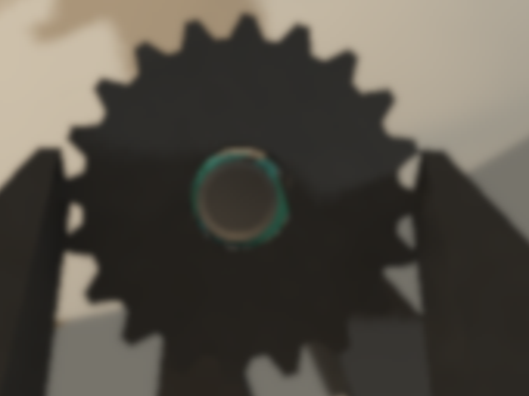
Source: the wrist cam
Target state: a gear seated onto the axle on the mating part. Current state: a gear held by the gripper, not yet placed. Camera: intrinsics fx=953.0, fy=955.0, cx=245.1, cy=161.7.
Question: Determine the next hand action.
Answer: It's lined up and straight, so guide it straight on.
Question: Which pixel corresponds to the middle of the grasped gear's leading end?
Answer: (240, 198)
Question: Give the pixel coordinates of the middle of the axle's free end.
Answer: (237, 199)
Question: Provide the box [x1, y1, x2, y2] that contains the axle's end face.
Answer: [204, 166, 270, 233]
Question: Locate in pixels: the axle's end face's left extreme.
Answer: (204, 199)
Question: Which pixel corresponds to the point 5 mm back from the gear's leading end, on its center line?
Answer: (240, 196)
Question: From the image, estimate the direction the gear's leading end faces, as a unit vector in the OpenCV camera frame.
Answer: [-0.01, 0.07, 1.00]
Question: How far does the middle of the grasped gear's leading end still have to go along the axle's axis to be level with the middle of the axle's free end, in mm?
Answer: Hard to tell from nearly end-on: probably 3 to 16 mm. A look from the side would help.
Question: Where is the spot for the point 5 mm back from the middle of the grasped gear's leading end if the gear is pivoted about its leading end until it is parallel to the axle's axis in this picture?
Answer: (240, 196)
